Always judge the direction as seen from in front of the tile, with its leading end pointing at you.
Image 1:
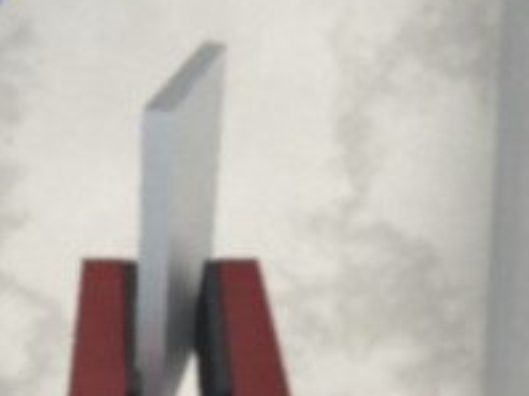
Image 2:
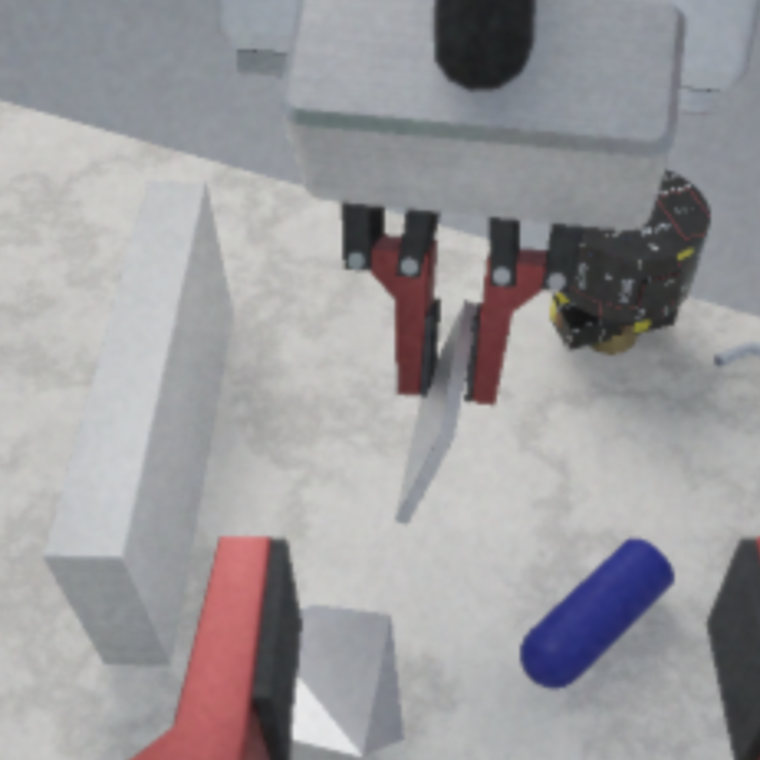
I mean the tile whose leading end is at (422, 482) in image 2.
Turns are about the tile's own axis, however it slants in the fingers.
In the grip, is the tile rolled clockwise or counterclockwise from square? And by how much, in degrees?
Clockwise, 17°
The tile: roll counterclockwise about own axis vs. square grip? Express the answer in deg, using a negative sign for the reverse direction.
-17
